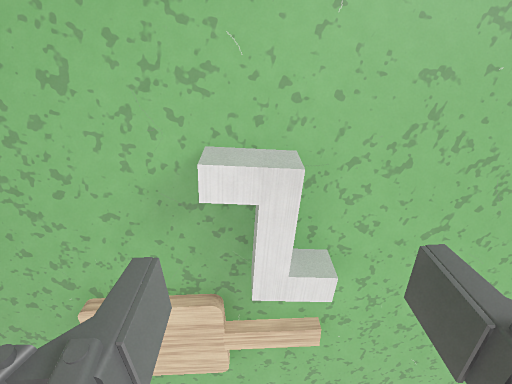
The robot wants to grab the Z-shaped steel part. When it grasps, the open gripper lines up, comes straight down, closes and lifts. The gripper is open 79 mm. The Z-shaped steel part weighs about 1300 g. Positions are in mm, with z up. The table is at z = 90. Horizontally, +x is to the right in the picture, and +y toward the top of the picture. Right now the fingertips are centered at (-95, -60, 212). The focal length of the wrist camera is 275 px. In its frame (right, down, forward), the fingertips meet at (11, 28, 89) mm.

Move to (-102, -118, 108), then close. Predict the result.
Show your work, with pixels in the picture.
Open fingertips: (204, 234) and (308, 229)
Their height above the table: 18 mm
Way in: clear.
The fingers overlap it by 15 mm from their tips.
Width at the pads: 26 mm
Once gripped, the pads press on it head-on.
Weight: about 1300 g
Center of mass: (273, 229), 0 mm horizontally from the middle of where it's gripped
The pads can hold that.
Answer: It's held firmly, and lifts cleanly.

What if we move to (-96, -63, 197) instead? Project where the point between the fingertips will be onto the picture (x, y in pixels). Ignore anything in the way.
(281, 254)
